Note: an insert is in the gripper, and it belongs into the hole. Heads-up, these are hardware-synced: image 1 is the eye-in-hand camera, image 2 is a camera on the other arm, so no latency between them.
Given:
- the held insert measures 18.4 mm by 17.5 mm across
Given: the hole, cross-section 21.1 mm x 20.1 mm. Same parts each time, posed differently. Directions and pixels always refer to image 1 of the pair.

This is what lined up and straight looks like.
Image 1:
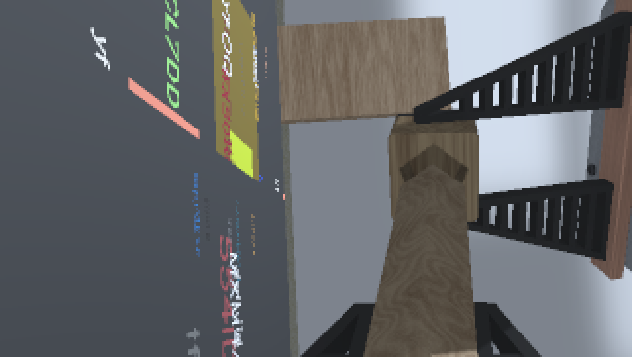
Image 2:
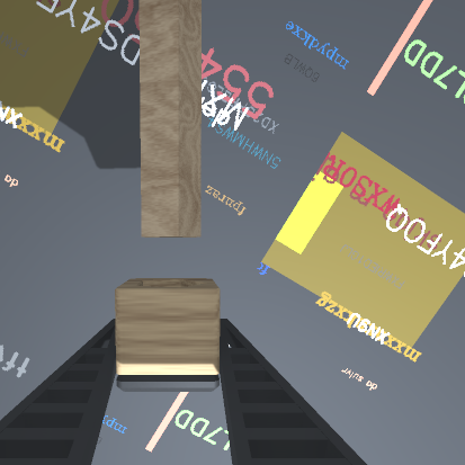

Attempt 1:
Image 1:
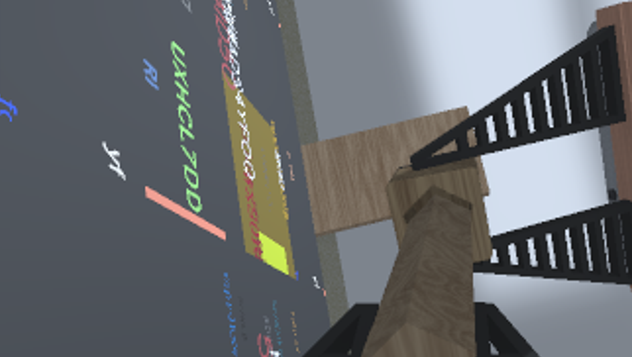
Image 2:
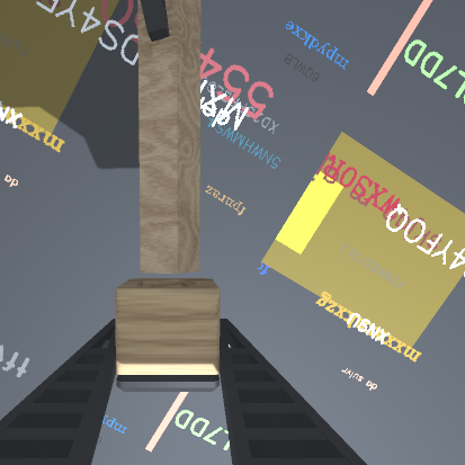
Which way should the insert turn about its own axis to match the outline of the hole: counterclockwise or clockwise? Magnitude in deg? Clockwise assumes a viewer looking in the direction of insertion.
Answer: 0.0°
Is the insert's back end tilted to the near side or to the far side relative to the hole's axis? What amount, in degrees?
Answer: 0.0°
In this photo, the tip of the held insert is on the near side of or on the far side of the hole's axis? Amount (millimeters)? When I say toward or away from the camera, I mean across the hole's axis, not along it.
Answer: 0.0 mm
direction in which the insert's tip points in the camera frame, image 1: [0.04, -0.24, 0.97]
